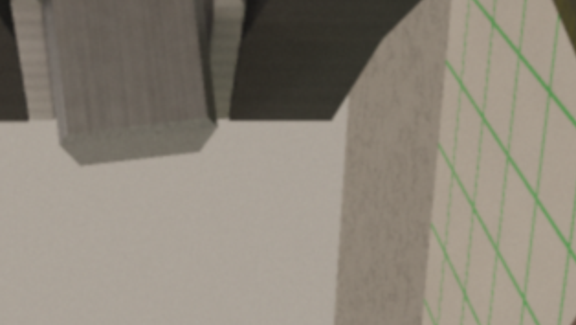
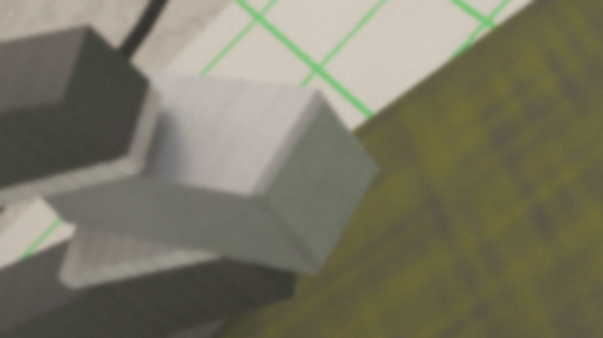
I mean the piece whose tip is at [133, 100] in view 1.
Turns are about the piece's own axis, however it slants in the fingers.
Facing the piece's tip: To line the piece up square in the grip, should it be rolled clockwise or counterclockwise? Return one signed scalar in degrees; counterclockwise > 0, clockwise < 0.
6

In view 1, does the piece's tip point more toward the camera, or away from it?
Away

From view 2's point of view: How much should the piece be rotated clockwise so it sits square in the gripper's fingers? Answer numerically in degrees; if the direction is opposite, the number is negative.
-6

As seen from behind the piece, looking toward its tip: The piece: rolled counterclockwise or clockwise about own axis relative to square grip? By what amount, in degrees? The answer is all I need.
6 deg counterclockwise
